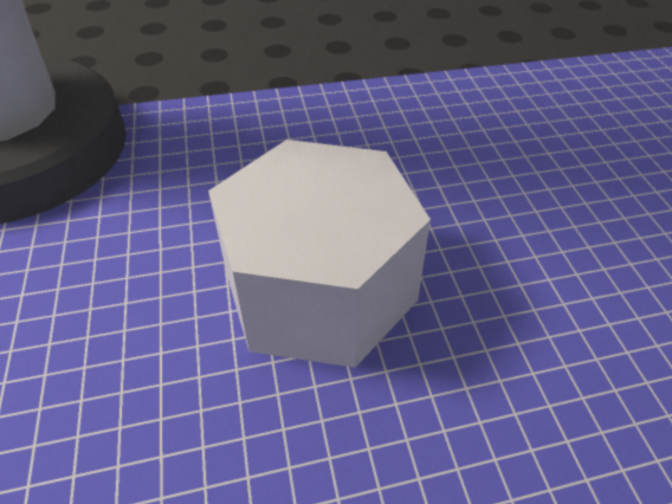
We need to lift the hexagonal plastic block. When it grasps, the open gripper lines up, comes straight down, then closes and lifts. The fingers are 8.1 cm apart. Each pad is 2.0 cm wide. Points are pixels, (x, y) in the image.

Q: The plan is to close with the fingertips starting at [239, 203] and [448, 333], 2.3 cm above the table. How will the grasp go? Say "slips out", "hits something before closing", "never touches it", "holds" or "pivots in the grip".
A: holds
